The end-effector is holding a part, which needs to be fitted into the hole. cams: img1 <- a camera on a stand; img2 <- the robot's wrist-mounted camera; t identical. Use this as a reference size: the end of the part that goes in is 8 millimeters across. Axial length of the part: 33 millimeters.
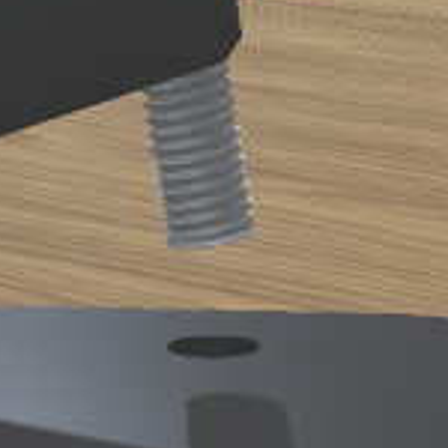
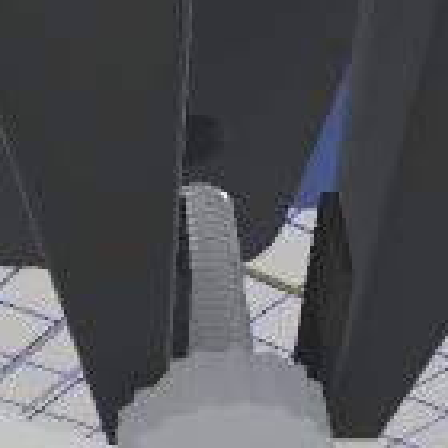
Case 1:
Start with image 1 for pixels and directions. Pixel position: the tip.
(211, 238)

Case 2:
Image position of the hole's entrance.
(213, 346)

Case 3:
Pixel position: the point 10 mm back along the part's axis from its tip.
(192, 123)

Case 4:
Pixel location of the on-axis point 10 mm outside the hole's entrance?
(212, 232)

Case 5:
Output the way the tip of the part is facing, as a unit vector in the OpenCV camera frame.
[0.17, 0.95, 0.27]

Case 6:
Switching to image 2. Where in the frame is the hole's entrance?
(189, 141)

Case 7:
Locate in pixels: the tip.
(195, 210)

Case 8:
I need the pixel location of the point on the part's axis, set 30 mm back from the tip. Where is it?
(223, 439)

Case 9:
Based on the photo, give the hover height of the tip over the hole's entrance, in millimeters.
9.4 mm

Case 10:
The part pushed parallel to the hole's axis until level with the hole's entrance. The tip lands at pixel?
(189, 140)

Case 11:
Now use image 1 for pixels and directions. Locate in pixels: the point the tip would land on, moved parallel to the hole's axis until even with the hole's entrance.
(212, 346)

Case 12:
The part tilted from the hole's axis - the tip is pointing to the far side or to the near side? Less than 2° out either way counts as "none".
none

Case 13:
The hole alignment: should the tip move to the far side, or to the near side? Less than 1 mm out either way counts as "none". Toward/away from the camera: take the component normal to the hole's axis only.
none

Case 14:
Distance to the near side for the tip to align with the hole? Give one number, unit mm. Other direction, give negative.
-0.1

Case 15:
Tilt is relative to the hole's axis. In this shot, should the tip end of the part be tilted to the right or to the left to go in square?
It should be tilted to the left.

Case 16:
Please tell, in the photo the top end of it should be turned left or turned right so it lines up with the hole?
right
